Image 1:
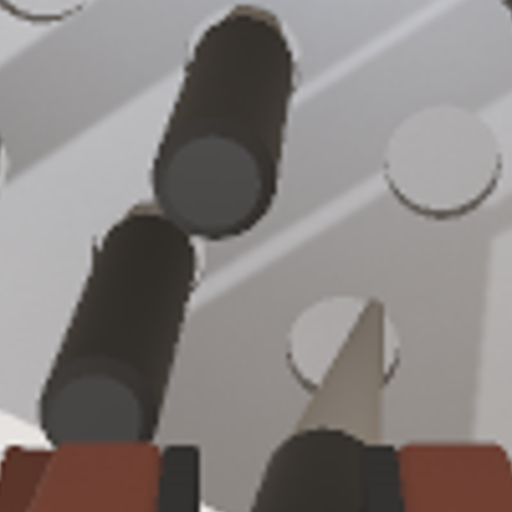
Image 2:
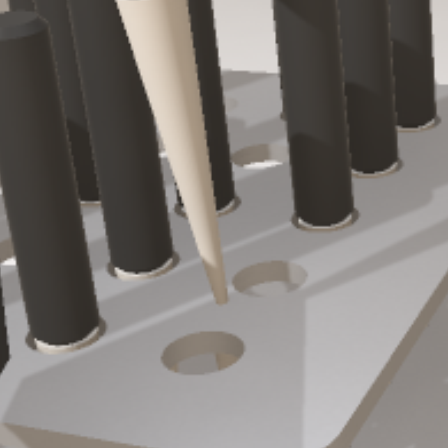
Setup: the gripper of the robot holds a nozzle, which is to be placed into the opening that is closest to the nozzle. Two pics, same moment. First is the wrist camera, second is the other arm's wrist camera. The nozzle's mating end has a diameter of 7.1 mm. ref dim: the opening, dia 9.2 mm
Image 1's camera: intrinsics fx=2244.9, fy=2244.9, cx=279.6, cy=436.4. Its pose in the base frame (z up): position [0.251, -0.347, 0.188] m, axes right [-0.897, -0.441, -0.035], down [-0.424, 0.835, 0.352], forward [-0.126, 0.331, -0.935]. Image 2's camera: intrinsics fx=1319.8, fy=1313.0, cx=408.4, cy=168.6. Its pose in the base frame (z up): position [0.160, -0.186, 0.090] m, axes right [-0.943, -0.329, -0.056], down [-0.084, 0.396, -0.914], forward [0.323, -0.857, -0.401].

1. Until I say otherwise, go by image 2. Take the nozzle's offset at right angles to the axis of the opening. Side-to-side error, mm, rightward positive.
3 mm
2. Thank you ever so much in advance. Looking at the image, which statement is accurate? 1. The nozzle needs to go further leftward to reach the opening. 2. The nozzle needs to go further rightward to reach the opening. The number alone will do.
1
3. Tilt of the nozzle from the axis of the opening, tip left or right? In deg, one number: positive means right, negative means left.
5.0
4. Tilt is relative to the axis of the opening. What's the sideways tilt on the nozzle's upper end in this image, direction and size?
Left, 5.0°
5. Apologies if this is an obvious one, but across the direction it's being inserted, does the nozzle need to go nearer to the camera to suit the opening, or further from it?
nearer
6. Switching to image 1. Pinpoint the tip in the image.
(374, 308)
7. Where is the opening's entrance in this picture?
(343, 350)
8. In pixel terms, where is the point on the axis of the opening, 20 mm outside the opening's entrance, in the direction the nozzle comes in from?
(340, 437)
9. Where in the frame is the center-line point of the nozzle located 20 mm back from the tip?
(351, 392)
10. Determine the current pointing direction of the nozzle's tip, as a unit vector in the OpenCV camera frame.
[0.12, -0.35, 0.93]
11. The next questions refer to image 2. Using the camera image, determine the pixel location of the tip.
(222, 301)
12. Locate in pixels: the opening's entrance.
(203, 352)
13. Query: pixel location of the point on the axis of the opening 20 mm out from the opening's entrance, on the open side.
(180, 188)
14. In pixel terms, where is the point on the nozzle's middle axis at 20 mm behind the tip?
(184, 140)
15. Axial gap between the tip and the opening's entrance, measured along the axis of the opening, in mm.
3 mm
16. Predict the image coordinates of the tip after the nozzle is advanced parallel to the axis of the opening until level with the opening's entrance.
(225, 328)
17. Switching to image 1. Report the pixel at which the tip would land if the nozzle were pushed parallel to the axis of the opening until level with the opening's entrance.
(374, 295)
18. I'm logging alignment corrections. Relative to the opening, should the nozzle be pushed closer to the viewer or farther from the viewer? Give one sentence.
It should be pushed farther from the viewer.
